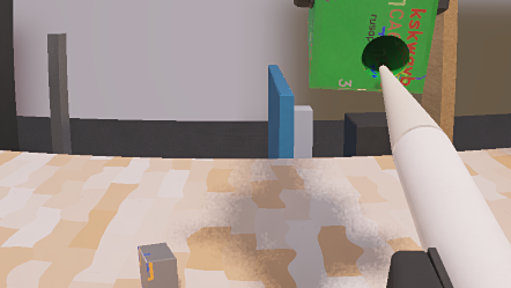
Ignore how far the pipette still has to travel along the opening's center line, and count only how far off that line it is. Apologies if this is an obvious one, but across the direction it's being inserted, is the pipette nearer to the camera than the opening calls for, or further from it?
further
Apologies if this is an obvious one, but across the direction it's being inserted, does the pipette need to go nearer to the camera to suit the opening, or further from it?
nearer
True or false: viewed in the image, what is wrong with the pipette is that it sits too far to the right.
False
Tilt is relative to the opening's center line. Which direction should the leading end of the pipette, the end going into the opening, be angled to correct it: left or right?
right
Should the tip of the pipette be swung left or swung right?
It should be swung right.
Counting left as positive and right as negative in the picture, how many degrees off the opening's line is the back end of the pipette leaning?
-3.2°
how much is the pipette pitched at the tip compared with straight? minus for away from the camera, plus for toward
-8.4°
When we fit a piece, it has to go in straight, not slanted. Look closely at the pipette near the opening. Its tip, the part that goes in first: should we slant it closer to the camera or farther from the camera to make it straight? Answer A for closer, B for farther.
A
